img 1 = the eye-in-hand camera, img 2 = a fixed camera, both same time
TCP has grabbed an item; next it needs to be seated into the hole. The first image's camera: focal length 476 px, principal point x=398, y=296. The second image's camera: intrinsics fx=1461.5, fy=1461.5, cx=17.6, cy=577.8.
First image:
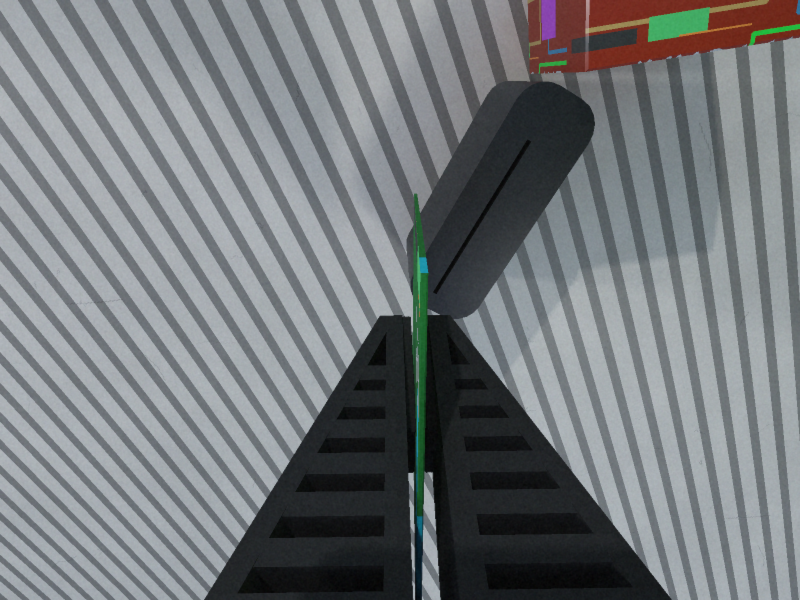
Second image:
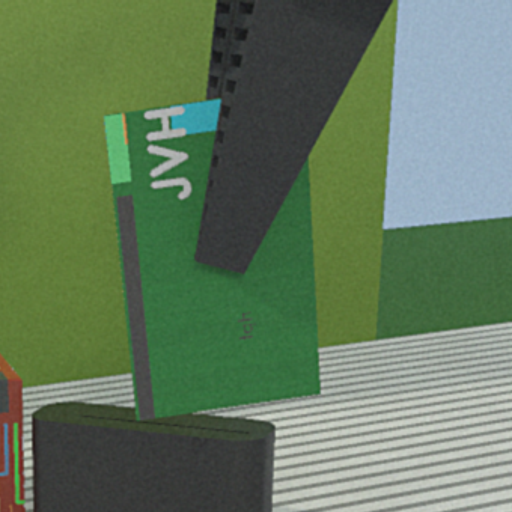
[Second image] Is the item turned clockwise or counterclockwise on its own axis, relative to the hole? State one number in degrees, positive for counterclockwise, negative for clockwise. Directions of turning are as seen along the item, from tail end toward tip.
28

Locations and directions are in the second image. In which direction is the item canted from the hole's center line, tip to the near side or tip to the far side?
Far side

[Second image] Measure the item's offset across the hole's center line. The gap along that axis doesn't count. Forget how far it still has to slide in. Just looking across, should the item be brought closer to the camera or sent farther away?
farther away

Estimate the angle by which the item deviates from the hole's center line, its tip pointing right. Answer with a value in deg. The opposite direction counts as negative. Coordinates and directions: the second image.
6
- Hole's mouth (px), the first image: x=478, y=221
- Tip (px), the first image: x=414, y=284
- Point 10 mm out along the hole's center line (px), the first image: x=484, y=231
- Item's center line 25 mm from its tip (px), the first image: x=415, y=312
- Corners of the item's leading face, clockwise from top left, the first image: x=414, y=198, x=417, y=198, x=415, y=361, x=412, y=361
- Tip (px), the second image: x=228, y=407
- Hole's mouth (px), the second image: x=162, y=424
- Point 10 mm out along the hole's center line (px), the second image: x=163, y=392
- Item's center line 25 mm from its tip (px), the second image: x=221, y=323
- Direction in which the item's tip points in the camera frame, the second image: [0.13, 0.91, 0.40]
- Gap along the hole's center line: 9.9 mm
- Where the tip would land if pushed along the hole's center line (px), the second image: x=227, y=440
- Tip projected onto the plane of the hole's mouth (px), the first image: x=413, y=272
